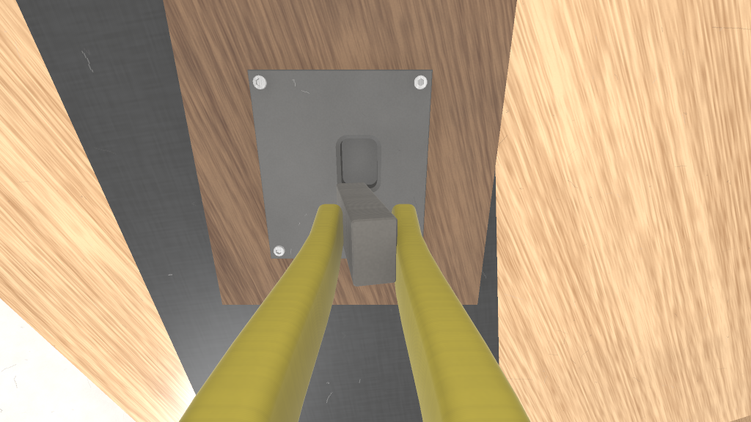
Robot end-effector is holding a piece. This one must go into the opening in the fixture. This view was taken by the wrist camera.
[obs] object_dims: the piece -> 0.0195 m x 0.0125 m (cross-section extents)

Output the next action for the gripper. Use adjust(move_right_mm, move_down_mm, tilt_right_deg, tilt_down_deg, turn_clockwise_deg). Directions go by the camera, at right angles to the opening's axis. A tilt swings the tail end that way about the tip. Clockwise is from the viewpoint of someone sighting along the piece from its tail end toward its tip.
adjust(2.1, -12.4, -11, 4, 0)

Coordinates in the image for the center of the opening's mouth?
x=358, y=164

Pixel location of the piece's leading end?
x=351, y=204

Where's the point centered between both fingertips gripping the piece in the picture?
x=367, y=223

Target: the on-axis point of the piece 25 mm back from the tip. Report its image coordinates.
x=359, y=221

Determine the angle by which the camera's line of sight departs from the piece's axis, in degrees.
16

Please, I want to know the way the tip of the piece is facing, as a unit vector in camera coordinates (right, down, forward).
[-0.19, -0.26, 0.94]

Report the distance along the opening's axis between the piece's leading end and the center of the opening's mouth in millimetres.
Can't tell exactly from nearly end-on: about 20 to 37 mm. A side view would help.

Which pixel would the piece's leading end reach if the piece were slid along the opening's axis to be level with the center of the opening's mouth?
x=355, y=188
